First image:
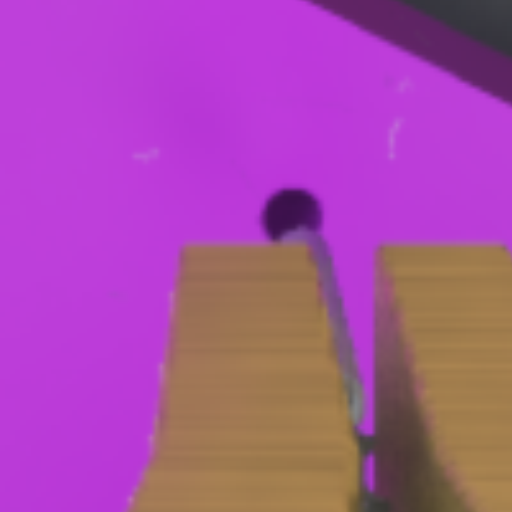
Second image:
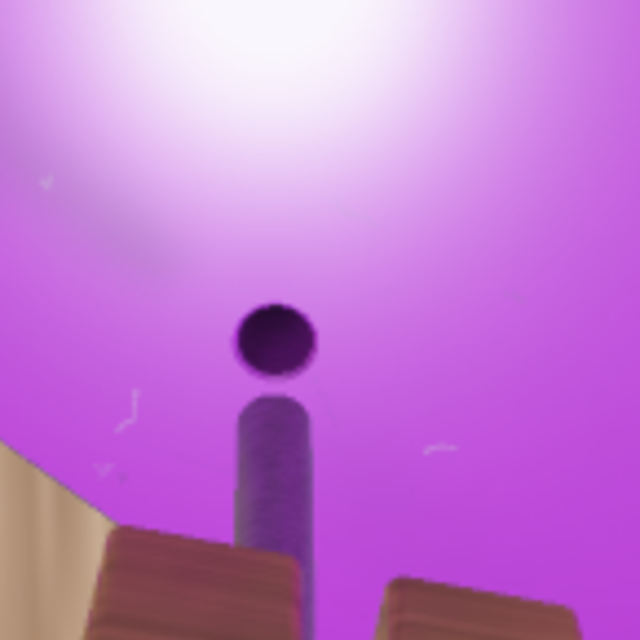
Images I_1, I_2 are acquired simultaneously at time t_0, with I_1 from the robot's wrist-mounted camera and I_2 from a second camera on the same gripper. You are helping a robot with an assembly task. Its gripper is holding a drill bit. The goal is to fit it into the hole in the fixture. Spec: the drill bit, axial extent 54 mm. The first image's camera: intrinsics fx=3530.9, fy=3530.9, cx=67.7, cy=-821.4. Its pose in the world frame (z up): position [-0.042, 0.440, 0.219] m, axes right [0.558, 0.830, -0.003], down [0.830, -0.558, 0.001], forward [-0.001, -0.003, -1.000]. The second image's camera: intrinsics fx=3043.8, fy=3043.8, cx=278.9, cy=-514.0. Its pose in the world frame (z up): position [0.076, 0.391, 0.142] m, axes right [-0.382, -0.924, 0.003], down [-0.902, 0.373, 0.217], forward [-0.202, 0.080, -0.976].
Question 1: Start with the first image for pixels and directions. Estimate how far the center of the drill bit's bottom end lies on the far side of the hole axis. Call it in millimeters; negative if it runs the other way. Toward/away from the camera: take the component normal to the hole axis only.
-0.1

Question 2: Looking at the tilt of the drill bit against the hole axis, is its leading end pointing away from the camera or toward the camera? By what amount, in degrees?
Can't tell exactly from this view: probably between 16 degrees toward and 14 degrees away. A closer look or another angle would help.

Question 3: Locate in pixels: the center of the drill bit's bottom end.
(301,255)

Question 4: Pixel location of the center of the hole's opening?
(293,219)

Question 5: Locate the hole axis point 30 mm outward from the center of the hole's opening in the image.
(330,401)

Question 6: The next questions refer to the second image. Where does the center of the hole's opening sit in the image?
(275,342)

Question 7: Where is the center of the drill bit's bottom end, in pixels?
(274,424)

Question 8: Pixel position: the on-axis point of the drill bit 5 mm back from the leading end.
(274,487)

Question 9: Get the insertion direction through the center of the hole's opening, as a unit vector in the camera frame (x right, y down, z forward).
[0.00, -0.22, 0.98]

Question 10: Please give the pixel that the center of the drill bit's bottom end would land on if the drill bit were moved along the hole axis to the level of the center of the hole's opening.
(274,343)

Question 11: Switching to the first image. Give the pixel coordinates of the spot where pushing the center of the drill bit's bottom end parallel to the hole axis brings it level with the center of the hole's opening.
(294,218)
